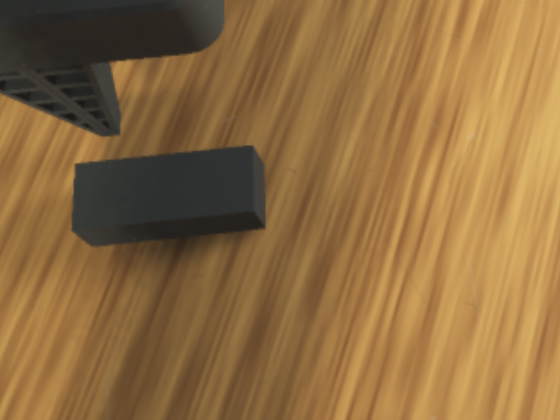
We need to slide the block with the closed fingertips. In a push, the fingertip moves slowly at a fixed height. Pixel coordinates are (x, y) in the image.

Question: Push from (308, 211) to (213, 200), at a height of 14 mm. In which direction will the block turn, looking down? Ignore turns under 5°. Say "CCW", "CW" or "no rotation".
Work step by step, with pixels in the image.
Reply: In the image, it goes mostly left.
The center of mass is at (171, 196).
The push's line passes through the center of mass.
Pushing left, through the center of mass, slides it with almost no turn.
Answer: no rotation
